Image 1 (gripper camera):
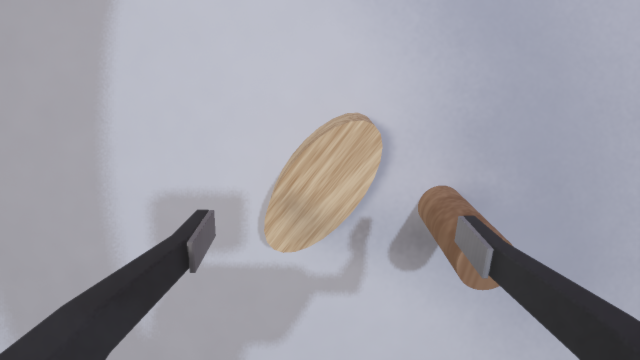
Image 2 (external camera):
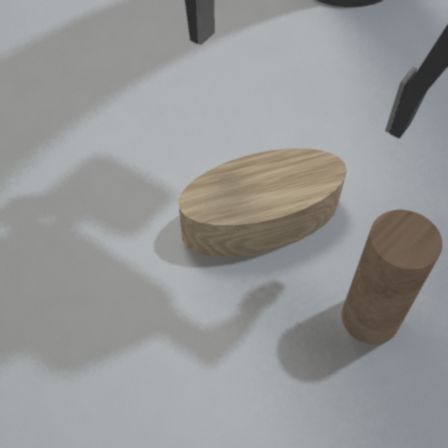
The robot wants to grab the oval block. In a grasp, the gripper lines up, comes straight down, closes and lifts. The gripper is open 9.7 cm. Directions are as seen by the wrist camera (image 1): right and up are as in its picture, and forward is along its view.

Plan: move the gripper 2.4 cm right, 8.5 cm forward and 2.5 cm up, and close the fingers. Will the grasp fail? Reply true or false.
true

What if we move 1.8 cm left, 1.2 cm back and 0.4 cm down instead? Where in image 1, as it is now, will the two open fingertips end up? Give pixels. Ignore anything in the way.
(156, 237) and (419, 242)

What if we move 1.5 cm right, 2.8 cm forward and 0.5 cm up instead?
(262, 206) and (465, 211)

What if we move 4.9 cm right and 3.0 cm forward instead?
(335, 215) and (535, 220)

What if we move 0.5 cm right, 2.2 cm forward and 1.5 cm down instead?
(240, 251) and (450, 255)
